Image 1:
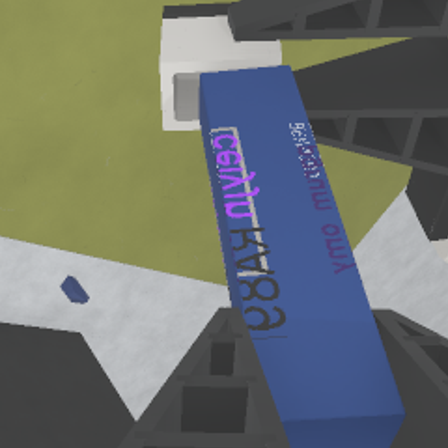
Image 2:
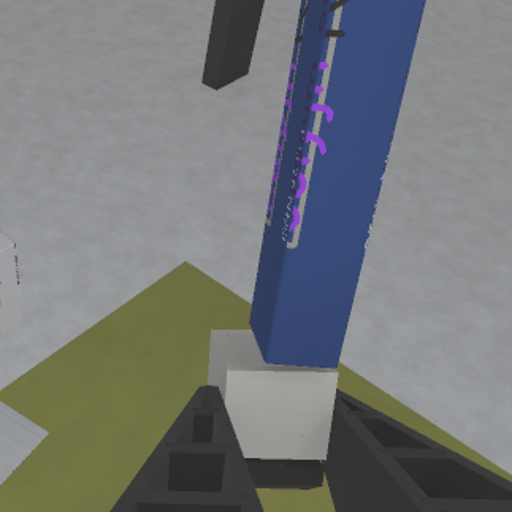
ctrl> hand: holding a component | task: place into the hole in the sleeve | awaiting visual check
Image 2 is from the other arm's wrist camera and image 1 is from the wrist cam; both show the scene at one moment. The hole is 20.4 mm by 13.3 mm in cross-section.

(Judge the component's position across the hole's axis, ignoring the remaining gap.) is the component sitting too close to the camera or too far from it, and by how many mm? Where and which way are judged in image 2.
too close to the camera, 4.4 mm

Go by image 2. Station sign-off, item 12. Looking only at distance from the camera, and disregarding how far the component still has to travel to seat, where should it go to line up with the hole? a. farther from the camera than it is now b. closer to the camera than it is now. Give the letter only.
a

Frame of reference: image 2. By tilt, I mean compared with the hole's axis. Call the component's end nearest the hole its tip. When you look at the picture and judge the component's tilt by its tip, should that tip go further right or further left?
The tip should go further right.

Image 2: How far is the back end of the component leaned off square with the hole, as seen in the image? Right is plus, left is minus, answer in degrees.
4°

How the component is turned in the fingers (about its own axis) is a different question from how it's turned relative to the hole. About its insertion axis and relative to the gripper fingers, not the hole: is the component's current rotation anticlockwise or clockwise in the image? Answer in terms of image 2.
anticlockwise

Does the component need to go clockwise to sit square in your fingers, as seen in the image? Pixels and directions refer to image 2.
Yes

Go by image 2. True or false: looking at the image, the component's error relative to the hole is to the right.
True

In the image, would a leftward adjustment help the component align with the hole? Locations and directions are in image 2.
Yes

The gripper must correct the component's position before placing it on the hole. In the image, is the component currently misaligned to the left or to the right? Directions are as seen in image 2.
To the right

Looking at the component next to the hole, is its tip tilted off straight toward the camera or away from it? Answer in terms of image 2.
Its tip is tilted off away from the camera.
